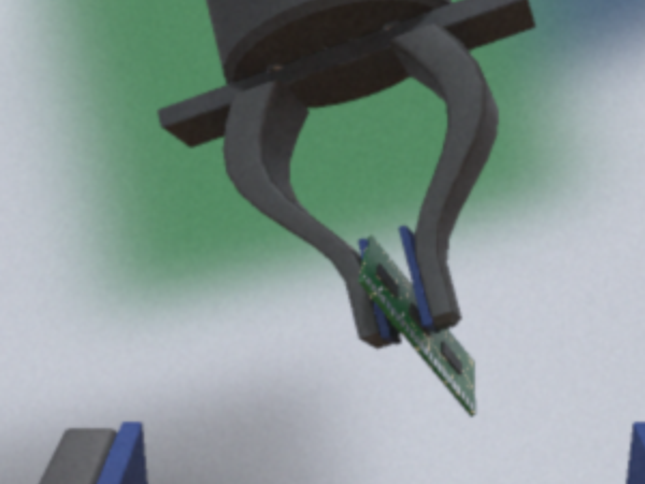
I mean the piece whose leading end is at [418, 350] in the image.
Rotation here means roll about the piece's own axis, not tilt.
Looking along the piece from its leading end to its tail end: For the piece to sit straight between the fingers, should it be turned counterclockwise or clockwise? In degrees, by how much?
clockwise, 18°
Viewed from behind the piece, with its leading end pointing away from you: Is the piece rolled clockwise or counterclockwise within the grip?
clockwise
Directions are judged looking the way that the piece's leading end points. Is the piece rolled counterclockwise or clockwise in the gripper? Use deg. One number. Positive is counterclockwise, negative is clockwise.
-18
